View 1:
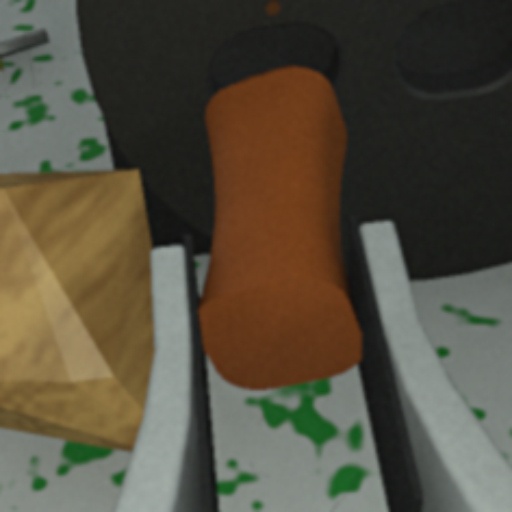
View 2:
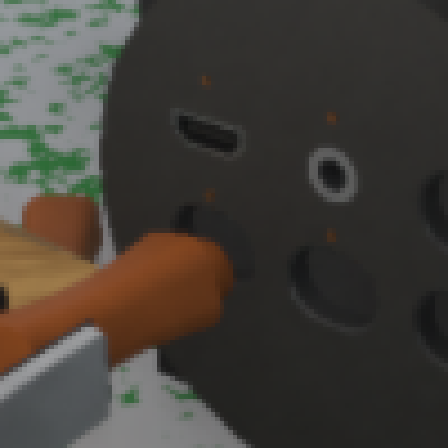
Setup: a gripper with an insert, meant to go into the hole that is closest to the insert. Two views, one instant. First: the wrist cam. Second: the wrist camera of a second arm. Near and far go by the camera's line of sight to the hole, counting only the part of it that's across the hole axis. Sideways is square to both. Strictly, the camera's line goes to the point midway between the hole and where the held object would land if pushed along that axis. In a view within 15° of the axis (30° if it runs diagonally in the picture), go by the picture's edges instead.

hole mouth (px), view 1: (275, 74)
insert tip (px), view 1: (276, 104)
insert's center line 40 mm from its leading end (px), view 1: (279, 297)
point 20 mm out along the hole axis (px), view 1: (291, 158)
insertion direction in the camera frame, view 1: [-0.05, -0.77, 0.63]
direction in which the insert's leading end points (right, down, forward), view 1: [0.05, -0.78, 0.62]
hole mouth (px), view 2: (212, 246)
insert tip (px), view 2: (203, 267)
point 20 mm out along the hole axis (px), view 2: (142, 290)
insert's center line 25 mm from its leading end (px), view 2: (104, 320)
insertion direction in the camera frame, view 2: [0.56, -0.39, 0.74]
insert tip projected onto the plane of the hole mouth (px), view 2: (211, 262)
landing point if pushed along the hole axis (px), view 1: (274, 95)
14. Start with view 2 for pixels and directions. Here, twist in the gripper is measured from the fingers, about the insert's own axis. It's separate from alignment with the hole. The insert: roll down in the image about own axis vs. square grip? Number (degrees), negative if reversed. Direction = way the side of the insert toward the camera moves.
-15.1
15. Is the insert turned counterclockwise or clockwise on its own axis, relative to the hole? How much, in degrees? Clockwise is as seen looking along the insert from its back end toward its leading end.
counterclockwise, 15.1°
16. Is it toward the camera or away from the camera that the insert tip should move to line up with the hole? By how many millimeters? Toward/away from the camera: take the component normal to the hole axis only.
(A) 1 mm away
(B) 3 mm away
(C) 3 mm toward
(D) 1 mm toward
C
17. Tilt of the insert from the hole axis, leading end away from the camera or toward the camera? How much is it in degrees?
toward, 4.5°
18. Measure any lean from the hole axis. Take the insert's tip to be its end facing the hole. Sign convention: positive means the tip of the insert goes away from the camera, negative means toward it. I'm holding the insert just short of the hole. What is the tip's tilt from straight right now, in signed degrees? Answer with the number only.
-4.5
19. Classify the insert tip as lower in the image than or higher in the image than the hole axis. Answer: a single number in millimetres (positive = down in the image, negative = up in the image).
3
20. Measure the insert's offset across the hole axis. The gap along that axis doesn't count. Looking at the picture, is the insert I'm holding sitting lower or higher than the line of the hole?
lower
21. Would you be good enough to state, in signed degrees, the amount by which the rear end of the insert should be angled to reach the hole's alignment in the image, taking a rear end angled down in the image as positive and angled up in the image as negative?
+3.4°
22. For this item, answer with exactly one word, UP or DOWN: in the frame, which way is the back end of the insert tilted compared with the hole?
UP
